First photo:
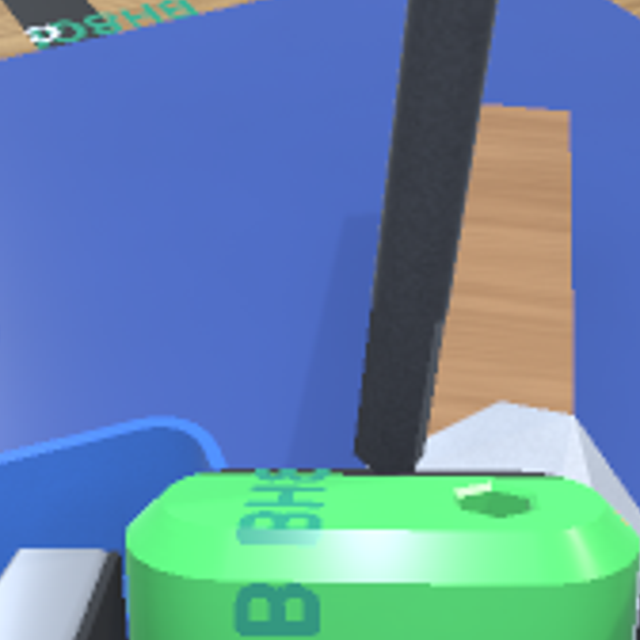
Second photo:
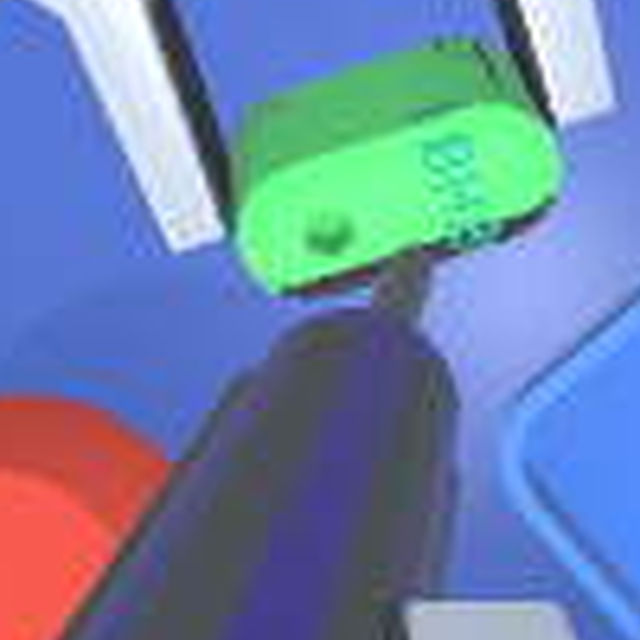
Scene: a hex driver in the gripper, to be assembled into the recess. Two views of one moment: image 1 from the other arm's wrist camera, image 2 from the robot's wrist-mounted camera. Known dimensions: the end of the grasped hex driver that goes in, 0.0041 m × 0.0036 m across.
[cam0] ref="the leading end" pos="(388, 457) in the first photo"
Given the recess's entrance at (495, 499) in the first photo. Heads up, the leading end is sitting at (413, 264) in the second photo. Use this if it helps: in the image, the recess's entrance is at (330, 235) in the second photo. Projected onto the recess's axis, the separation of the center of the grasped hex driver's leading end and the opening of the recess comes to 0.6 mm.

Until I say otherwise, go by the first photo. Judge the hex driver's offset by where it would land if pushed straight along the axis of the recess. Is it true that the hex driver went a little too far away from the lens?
Yes
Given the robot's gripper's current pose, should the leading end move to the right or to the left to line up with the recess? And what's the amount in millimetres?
right, 6.0 mm
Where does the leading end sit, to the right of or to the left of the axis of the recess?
left
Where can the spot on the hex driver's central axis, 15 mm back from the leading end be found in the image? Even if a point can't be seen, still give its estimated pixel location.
(421, 220)
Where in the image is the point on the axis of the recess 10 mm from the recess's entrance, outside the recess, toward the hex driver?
(502, 318)
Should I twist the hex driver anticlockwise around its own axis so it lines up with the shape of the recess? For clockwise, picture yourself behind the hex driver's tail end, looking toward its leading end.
yes
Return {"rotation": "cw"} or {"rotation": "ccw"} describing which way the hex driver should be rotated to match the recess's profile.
{"rotation": "ccw"}
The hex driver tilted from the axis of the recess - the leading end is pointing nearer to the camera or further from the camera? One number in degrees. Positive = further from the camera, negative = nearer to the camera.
16
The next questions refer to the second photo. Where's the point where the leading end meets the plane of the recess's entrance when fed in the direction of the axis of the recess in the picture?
(412, 261)
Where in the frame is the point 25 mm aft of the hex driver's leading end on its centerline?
(389, 323)
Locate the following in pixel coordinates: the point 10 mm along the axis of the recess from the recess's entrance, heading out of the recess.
(339, 284)
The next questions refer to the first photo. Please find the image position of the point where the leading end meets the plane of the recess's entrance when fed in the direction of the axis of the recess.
(388, 468)
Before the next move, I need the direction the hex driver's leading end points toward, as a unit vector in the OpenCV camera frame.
[-0.10, 0.85, 0.52]
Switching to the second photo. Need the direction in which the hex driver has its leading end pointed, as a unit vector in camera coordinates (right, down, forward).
[0.24, -0.17, 0.96]
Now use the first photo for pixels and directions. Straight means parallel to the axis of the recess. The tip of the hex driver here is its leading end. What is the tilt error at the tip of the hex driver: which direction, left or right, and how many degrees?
Left, 7°
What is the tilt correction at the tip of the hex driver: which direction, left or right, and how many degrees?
Right, 7°
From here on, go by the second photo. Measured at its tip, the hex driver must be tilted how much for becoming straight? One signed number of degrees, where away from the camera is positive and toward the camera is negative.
-16°
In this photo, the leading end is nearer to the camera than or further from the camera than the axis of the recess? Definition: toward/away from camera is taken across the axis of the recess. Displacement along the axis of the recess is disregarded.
further
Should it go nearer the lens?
Yes
